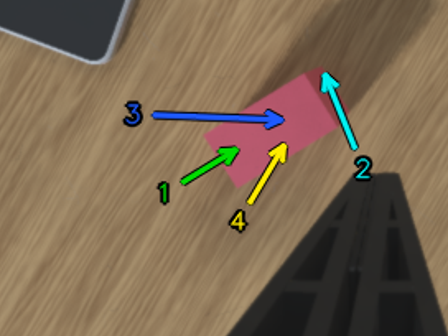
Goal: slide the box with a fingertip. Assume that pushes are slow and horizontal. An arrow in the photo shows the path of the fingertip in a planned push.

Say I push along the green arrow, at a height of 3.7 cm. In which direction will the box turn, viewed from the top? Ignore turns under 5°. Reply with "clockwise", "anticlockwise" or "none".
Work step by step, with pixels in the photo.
The push goes from (183, 181) to (235, 150).
In the photo, it goes mostly right.
The center of mass is at (282, 122). Projected to the push's height, it's at (278, 125).
The push's line passes through the center of mass.
Pushing right, through the center of mass, slides it with almost no turn.
Answer: none
